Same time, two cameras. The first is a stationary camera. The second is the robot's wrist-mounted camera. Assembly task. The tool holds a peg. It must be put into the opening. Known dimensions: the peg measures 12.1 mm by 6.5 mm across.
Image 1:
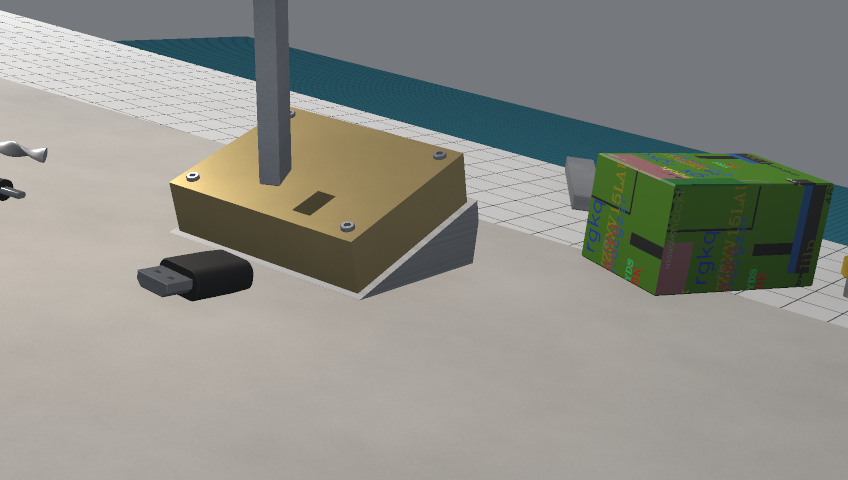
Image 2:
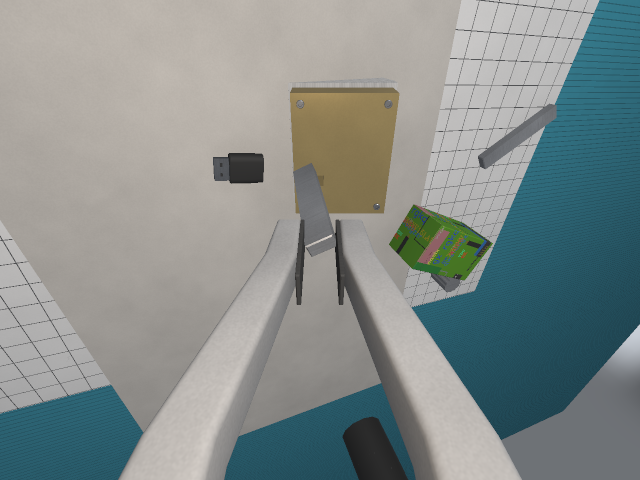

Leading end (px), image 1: (275, 177)
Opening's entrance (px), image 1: (314, 203)
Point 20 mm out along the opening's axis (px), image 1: (305, 146)
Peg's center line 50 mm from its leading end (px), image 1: (271, 20)
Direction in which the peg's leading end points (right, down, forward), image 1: [-0.03, 0.89, 0.46]
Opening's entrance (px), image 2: (313, 180)
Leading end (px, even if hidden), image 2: (304, 171)
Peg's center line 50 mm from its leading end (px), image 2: (314, 216)
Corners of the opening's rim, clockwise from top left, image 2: (302, 175), (323, 175), (323, 185), (303, 185)
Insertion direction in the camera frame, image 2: [0.00, -0.56, 0.83]
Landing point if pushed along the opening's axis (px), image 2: (305, 165)
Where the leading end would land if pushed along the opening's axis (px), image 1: (279, 202)

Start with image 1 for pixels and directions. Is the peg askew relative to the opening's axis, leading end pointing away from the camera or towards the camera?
Towards

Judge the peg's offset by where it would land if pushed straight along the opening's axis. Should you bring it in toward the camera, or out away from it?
In toward the camera

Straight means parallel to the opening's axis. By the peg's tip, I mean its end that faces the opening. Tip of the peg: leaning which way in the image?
Left

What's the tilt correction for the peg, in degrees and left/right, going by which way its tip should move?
7° right

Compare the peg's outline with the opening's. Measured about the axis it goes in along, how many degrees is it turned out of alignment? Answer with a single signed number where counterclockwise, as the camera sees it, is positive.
+24 degrees

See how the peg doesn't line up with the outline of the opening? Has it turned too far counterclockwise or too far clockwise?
counterclockwise

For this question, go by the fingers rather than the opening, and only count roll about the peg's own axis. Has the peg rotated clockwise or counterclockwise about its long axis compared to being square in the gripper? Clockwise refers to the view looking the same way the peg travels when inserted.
Counterclockwise

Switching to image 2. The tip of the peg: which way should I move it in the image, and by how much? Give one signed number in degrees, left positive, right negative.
-8°

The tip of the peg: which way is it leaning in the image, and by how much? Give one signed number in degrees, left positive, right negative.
8°
